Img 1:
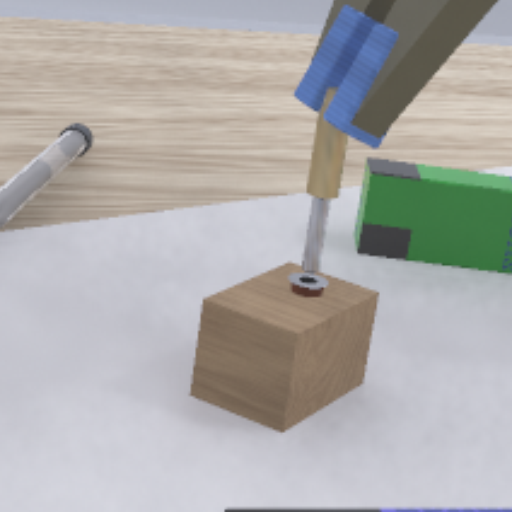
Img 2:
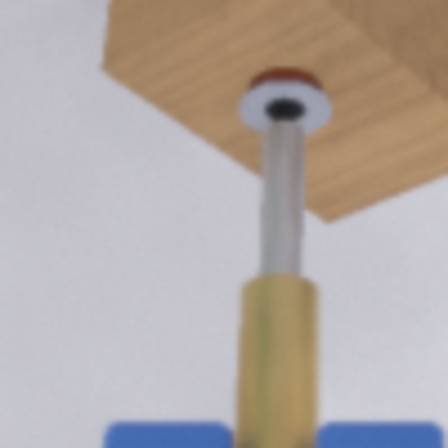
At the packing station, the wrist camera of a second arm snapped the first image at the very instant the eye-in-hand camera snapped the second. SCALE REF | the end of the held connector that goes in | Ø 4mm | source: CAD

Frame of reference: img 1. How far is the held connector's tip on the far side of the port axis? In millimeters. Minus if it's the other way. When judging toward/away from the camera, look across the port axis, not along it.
0

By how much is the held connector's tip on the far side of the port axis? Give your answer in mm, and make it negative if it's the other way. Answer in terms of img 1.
0

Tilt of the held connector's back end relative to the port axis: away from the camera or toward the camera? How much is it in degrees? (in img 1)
0°

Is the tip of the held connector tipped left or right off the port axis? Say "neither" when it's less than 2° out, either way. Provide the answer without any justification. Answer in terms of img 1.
neither
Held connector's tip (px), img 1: [310, 271]
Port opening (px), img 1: [308, 280]
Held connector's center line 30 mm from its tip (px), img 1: [330, 140]
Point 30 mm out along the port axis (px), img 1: [329, 150]
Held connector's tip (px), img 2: [284, 127]
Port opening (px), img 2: [285, 109]
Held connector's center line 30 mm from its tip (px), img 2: [277, 419]
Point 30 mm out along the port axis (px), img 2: [279, 395]
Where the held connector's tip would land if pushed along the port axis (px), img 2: [284, 109]
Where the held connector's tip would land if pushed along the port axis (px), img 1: [308, 280]
